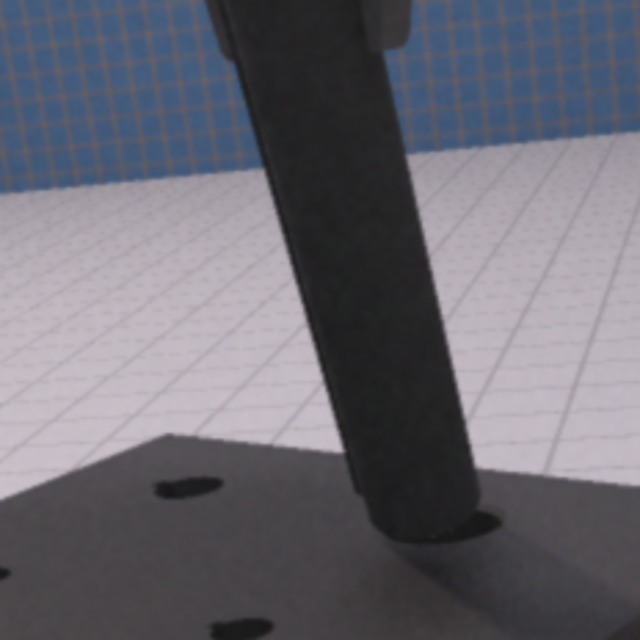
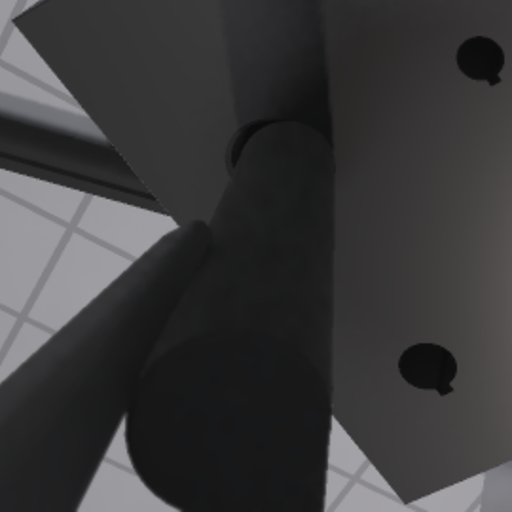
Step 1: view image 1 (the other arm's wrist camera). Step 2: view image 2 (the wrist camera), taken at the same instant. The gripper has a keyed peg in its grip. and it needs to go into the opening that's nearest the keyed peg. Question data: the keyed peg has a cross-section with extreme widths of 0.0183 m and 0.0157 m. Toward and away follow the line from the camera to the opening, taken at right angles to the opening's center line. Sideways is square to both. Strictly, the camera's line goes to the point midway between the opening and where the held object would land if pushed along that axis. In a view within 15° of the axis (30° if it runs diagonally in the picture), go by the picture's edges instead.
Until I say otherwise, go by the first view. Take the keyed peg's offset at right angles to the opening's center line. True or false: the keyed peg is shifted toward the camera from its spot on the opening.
True
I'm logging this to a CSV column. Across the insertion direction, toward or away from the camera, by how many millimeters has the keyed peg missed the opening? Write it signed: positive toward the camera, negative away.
3
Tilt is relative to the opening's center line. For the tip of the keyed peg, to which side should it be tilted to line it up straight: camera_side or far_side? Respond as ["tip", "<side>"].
["tip", "camera_side"]
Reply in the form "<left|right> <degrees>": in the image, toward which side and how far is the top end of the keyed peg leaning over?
left 6
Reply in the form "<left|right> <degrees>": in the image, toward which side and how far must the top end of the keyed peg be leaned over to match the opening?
right 6
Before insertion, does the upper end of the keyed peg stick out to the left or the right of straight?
left
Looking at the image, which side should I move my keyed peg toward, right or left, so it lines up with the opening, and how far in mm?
Right, 2 mm
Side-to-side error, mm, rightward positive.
-2 mm
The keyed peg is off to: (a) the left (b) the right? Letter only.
a
